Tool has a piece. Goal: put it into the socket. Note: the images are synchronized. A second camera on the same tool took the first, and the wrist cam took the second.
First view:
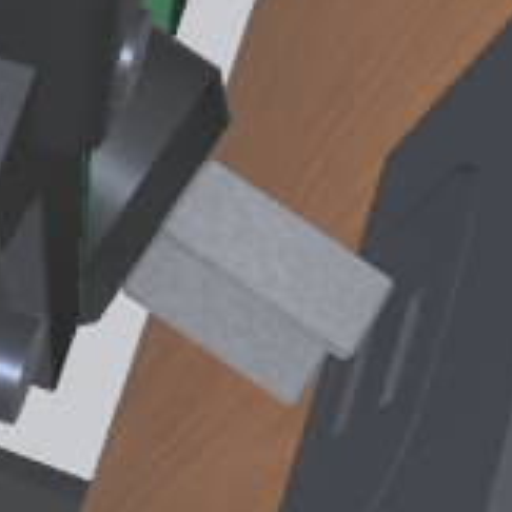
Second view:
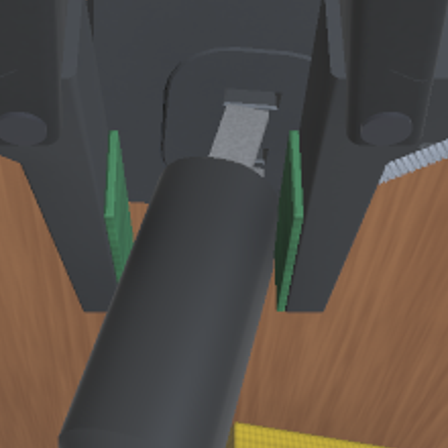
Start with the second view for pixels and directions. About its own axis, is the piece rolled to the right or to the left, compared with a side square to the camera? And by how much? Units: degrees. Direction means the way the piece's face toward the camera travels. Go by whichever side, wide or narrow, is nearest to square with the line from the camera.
10° left
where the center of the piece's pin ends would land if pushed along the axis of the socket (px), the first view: (378, 362)
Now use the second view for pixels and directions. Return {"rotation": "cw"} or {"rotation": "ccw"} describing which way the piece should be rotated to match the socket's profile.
{"rotation": "cw"}
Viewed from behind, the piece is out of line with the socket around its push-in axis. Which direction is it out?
Counterclockwise
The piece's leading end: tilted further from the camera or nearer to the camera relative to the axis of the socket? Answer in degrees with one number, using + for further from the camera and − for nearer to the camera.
3
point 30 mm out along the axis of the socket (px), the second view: (249, 291)
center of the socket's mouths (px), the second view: (246, 127)
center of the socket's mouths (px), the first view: (377, 363)
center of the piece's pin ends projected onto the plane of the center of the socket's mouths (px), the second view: (246, 126)
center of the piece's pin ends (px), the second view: (246, 139)
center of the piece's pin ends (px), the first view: (343, 348)
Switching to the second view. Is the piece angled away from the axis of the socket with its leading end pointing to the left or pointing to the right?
right
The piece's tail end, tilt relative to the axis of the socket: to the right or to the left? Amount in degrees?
14° left
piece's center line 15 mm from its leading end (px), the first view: (165, 229)
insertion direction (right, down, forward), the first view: [0.94, 0.35, -0.03]
